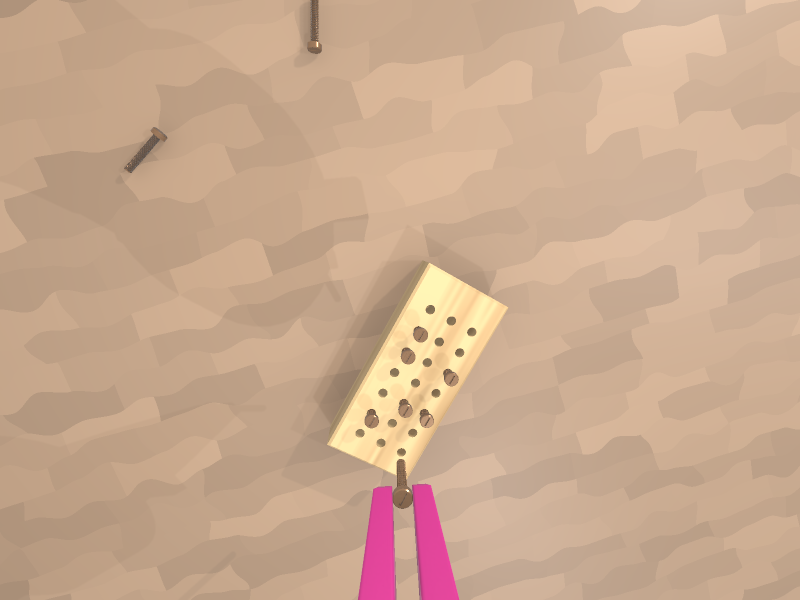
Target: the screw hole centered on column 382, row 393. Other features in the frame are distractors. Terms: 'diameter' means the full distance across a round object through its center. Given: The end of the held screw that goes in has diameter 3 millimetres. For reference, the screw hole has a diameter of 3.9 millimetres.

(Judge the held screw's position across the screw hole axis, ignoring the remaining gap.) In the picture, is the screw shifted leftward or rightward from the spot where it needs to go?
It's shifted rightward.
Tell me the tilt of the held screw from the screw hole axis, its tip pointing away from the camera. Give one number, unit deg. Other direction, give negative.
+7
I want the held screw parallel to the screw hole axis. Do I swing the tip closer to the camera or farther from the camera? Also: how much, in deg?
7 degrees closer
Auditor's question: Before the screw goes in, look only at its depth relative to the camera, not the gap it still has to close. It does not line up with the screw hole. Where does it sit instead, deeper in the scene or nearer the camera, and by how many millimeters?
Deeper in the scene, 10 mm
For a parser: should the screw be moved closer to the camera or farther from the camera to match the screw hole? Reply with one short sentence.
It should be moved closer to the camera.
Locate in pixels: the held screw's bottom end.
(400, 462)
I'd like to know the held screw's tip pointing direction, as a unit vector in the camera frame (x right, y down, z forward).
[-0.02, -0.06, 1.00]
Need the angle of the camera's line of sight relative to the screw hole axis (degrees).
24
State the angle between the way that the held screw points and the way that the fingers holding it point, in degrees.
34
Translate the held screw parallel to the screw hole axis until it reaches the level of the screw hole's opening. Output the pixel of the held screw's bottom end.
(392, 413)
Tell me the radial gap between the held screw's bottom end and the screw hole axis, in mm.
10
